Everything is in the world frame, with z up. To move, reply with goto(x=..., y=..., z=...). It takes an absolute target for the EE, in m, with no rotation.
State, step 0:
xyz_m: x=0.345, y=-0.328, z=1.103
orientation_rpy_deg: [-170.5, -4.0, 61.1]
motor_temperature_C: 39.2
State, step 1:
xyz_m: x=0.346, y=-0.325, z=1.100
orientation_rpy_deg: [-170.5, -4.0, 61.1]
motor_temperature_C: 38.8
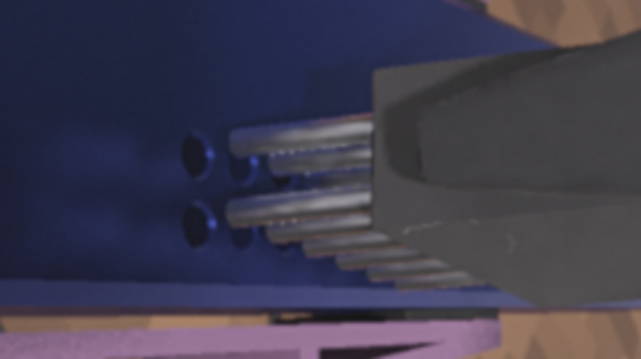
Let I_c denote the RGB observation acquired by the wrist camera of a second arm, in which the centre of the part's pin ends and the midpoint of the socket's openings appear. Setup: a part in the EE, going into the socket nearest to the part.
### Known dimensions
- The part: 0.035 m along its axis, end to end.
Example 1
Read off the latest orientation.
[-170.5, -4.0, 61.1]
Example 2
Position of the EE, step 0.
x=0.345, y=-0.328, z=1.103
